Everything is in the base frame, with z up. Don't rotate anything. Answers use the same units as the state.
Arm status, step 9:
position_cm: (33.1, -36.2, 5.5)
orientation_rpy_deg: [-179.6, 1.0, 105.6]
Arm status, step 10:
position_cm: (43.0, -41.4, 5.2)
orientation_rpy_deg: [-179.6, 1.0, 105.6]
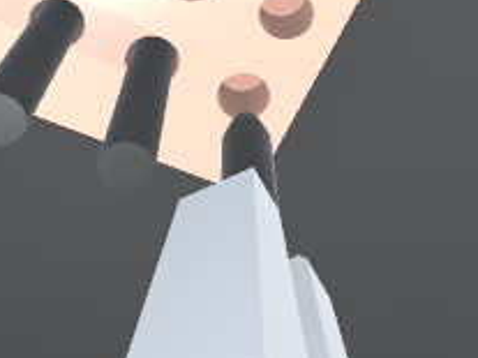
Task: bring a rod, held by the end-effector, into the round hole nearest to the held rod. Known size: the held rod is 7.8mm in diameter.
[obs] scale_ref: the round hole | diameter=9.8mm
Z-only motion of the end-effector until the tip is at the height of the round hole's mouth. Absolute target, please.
(43.0, -41.4, 4.1)
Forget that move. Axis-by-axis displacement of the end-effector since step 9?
(9.9, -5.2, -0.3)
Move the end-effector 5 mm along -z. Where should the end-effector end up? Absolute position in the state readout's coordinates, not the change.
(43.0, -41.4, 4.7)
